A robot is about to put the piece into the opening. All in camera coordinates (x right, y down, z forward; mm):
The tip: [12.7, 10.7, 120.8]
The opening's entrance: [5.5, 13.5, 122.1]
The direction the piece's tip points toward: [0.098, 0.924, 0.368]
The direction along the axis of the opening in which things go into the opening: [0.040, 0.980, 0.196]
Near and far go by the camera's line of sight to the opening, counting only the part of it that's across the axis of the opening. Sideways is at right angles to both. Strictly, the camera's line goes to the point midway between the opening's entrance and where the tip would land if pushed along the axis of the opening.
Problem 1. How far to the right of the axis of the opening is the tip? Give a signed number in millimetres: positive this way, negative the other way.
7.4
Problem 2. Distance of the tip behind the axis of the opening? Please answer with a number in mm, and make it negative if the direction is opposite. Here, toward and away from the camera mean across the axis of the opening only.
-0.3
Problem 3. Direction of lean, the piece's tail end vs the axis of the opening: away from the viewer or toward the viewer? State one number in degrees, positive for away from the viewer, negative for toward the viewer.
-11
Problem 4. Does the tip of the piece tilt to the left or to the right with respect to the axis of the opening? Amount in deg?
right, 3 deg
